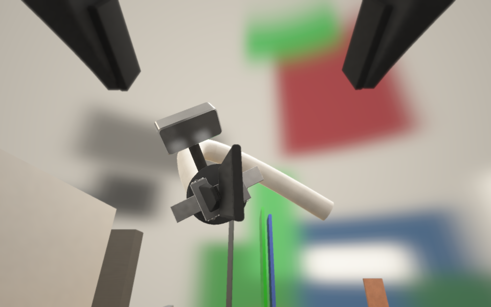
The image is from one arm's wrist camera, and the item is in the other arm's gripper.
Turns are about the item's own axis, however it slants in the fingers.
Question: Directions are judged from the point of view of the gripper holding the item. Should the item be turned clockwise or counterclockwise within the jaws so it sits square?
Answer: clockwise

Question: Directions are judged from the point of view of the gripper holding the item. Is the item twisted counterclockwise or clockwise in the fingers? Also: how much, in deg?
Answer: 23.5 degrees counterclockwise
